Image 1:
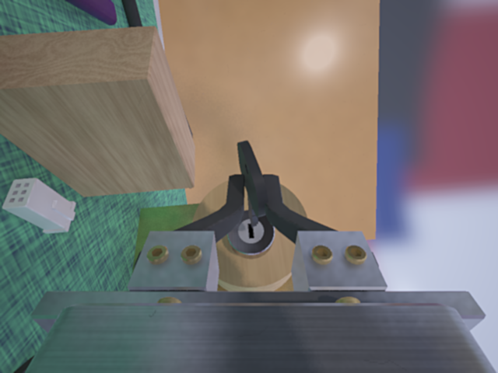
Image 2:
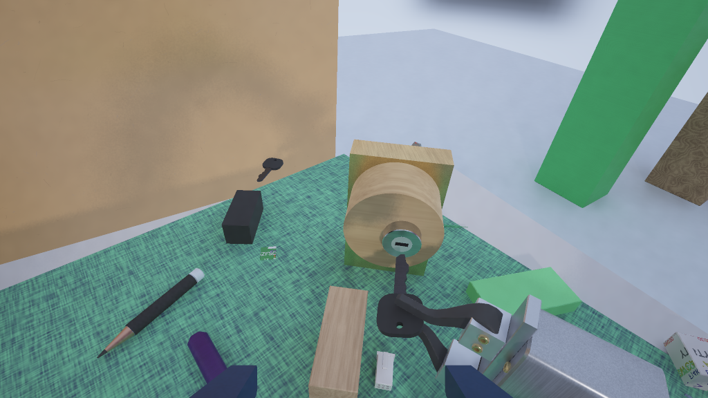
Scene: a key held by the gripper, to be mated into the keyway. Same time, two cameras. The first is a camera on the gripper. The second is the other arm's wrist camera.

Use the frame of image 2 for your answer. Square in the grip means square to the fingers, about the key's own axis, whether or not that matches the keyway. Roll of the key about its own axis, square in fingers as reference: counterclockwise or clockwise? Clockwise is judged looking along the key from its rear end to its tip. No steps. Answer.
Counterclockwise

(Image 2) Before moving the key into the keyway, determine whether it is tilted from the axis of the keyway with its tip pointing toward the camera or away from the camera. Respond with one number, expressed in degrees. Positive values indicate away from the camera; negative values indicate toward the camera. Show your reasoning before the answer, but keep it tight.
If it were straight, the key would be seen about 46° from end-on
It's seen about 47° from end-on
Its rear end leans 47 - 46 = 1° away from the camera, so its tip points toward the camera
=> -1

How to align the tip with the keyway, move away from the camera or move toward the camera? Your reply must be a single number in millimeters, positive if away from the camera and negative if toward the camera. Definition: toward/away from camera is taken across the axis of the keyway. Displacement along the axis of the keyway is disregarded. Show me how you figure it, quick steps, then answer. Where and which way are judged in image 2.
Image 2: tip at (402, 255), keyway at (401, 244)
Image 1: tip at (253, 224), keyway at (250, 230)
Let g be the gap along the axis, d the offset away from image 2's camera, and s the offset to the right in image 2
s ≈ 1.0 mm
In image 2 it looks 7.3 mm out along the axis: 0.7 g + 0.71 d = 7.3
In image 1 it looks 1.5 mm across the axis (right is positive): -0.98 d + 0.19 s = 1.5
Solving: g = 11.8 mm, d = -1.3 mm
=> +1.3

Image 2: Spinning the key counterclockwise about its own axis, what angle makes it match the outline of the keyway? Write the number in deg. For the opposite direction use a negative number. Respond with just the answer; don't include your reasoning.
-12
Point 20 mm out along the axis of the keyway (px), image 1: (250, 217)
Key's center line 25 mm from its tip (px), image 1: (252, 203)
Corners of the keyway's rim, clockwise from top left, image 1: (247, 223), (252, 223), (254, 238), (248, 238)
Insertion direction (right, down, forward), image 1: [0.01, 0.49, 0.87]
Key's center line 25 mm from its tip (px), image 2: (401, 285)
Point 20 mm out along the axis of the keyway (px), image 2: (401, 266)
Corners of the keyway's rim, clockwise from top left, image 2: (395, 241), (408, 243), (407, 246), (394, 245)
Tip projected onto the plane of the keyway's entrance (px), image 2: (403, 243)
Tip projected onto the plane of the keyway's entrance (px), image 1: (253, 232)
